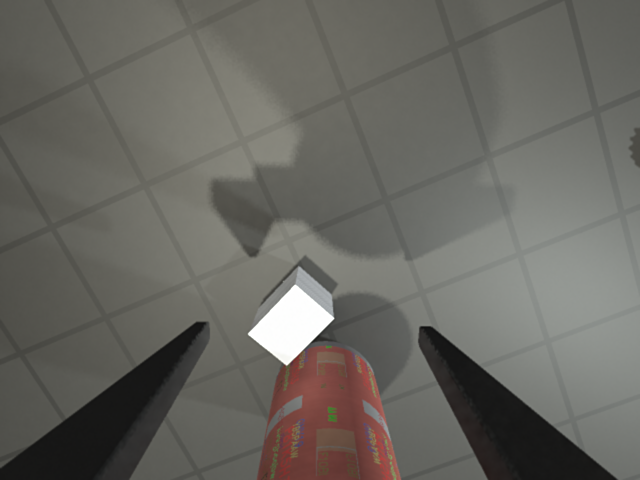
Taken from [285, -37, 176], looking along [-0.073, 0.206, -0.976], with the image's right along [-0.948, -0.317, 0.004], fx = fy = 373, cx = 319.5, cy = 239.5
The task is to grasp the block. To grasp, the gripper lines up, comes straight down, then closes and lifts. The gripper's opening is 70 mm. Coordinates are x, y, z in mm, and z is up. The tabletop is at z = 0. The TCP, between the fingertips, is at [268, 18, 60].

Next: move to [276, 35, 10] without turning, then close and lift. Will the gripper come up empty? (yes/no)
no
